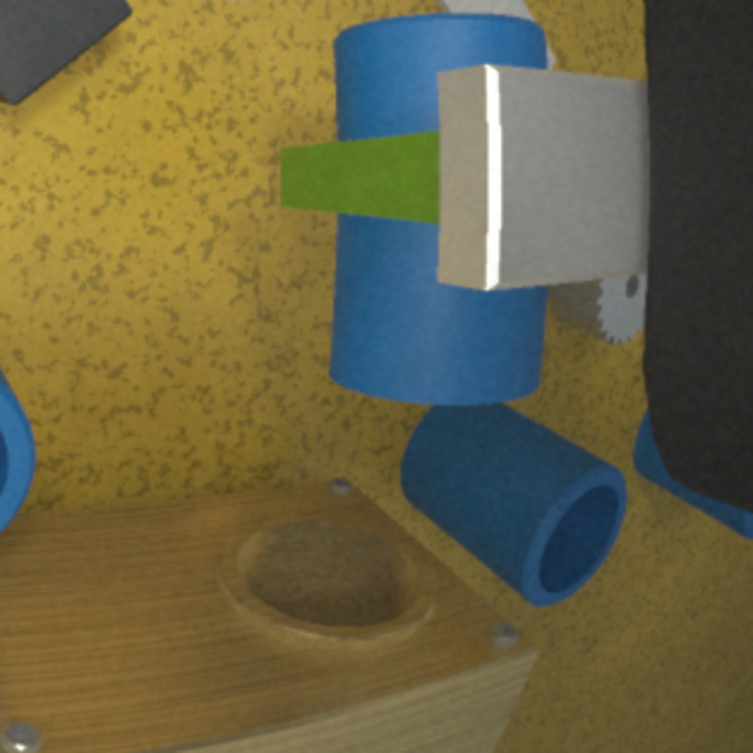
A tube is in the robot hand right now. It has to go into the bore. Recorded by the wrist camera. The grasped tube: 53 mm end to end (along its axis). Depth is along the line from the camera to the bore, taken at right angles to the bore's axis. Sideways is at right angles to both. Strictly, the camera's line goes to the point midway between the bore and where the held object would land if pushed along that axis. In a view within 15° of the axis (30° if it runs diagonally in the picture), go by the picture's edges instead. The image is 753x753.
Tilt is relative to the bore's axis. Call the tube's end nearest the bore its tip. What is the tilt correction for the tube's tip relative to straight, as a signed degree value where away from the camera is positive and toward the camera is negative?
+5.9°
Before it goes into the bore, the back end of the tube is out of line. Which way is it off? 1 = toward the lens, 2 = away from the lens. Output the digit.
2
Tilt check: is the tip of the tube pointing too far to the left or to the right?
right
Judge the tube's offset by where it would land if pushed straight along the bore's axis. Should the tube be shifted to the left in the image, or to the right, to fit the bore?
It should be shifted to the left.
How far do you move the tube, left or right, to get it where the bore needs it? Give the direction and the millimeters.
10 mm left
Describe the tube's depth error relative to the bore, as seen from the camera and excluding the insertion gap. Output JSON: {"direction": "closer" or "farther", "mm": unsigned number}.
{"direction": "closer", "mm": 8}
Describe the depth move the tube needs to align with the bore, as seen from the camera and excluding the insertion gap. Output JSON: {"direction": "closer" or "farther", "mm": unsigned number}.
{"direction": "farther", "mm": 8}
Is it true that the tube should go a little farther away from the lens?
Yes
